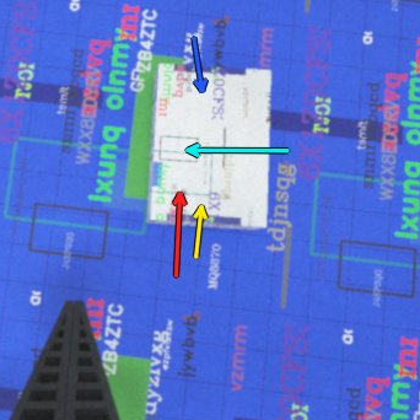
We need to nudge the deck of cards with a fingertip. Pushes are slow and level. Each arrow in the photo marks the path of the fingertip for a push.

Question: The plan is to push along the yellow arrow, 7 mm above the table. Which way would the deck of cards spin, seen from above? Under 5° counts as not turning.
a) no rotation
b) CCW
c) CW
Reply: a
